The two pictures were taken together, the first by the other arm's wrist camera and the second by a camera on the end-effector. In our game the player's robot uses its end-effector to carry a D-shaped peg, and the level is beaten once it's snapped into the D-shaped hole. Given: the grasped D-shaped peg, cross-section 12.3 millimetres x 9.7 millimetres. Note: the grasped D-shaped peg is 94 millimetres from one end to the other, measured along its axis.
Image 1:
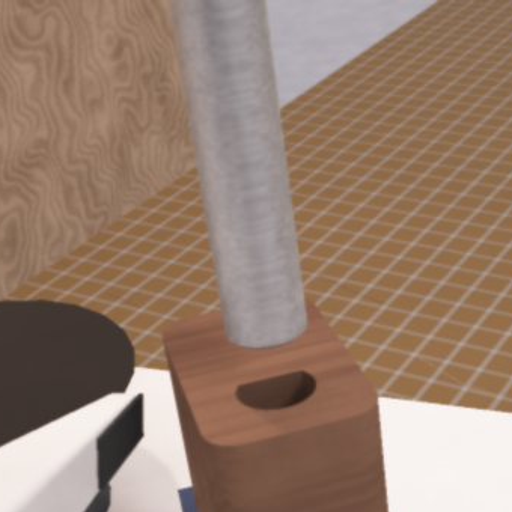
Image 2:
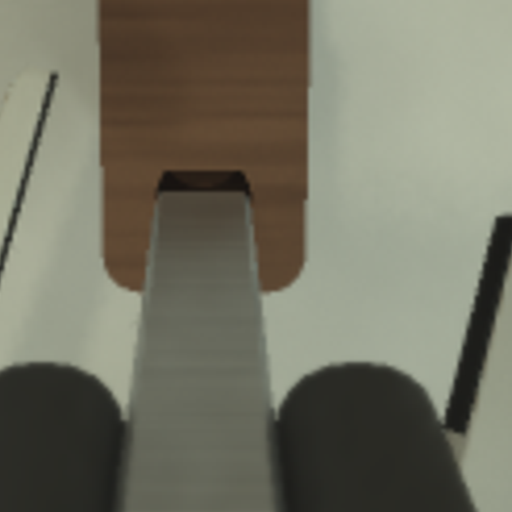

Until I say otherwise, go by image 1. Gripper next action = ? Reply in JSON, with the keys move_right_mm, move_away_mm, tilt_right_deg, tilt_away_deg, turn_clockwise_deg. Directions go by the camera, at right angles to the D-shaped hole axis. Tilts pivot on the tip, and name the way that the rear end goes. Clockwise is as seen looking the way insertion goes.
{"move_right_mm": 0.1, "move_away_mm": 0.0, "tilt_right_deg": 0, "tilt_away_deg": 0, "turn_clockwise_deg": 0}

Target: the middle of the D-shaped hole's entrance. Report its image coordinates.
(276, 388)

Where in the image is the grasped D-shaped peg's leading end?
(266, 331)

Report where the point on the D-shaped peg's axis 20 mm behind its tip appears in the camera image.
(247, 205)

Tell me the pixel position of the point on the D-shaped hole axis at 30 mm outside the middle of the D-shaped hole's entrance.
(249, 205)

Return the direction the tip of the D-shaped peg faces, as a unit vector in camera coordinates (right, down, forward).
[0.11, 0.85, 0.52]

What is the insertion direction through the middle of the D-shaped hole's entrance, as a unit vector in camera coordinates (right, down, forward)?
[0.11, 0.85, 0.52]

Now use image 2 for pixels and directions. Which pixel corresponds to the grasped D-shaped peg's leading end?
(202, 216)

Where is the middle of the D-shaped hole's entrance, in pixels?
(203, 197)

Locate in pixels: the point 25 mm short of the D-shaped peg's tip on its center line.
(202, 273)

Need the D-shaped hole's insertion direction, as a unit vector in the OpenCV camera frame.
[0.00, -0.26, 0.97]

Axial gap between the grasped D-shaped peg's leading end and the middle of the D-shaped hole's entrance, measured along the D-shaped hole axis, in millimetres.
10.0 mm

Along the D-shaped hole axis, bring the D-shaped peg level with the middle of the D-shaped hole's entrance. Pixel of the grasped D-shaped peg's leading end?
(202, 197)

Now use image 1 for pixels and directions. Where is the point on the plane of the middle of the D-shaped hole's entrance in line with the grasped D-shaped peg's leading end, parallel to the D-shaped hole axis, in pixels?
(275, 388)
